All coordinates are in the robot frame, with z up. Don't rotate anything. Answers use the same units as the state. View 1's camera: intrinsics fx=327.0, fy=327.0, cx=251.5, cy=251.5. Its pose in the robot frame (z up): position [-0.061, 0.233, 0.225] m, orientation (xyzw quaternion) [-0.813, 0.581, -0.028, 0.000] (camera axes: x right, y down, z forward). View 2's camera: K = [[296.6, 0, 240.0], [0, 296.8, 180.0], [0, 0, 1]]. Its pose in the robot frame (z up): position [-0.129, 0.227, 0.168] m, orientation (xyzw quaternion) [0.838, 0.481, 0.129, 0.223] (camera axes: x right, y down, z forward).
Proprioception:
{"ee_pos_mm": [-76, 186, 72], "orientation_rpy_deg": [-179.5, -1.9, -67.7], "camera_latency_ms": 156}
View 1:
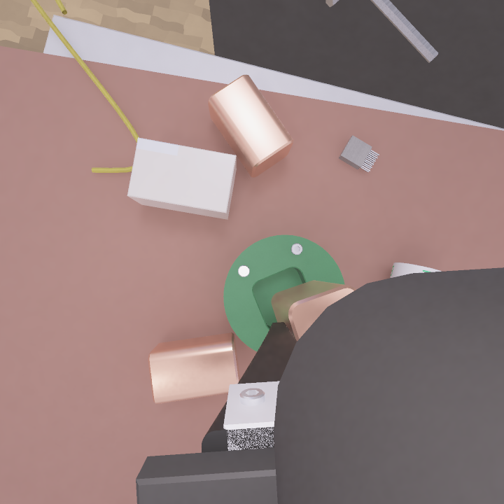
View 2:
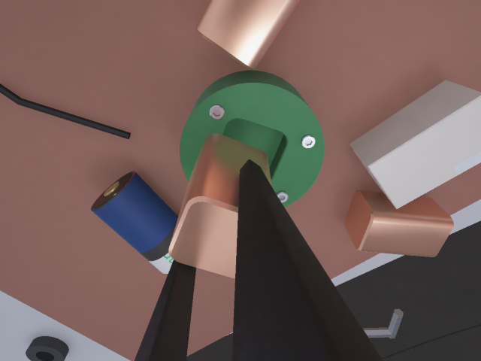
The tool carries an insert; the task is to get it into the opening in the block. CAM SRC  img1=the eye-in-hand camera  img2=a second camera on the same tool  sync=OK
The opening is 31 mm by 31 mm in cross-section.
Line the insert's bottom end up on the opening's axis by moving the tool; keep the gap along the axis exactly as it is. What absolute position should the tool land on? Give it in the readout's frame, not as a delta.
[-73, 196, 72]
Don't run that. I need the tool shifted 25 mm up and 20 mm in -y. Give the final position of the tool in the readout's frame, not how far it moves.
[-76, 166, 97]
